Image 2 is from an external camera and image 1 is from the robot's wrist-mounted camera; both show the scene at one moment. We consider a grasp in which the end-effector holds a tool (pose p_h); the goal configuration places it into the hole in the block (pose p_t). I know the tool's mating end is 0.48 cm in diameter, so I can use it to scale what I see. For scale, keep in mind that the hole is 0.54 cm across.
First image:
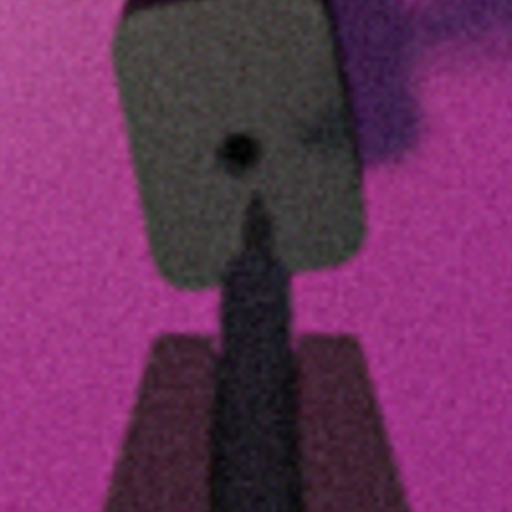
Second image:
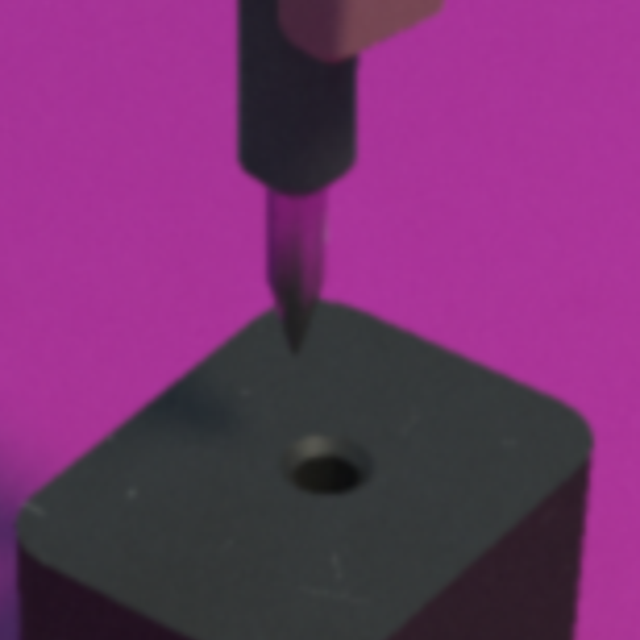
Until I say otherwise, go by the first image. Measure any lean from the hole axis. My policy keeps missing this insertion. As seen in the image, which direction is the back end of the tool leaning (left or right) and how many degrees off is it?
Right, 2 degrees

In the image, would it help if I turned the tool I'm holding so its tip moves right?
Yes

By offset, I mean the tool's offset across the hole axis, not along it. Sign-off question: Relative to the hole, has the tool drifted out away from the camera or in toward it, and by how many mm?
In toward the camera, 1.5 mm

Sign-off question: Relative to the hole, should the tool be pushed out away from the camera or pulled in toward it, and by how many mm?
Out away from the camera, 1.5 mm

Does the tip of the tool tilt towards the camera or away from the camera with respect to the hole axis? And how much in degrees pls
towards, 1°

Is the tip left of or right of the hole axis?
right

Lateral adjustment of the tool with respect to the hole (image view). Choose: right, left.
Left
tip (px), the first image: (255, 191)
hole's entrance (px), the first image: (240, 155)
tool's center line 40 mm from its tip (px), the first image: (255, 444)
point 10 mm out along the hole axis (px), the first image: (237, 199)
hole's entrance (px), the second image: (326, 465)
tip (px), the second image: (295, 352)
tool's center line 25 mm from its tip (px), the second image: (297, 72)
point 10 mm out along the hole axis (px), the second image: (330, 364)
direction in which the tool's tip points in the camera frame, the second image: [0.02, 0.71, 0.70]
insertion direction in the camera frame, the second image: [0.01, 0.68, 0.73]
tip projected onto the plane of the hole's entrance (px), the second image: (292, 456)
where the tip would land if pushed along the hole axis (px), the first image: (258, 146)

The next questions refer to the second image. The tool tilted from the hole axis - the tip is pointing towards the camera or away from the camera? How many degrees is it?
towards, 2°

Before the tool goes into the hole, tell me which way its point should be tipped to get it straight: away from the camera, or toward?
Away
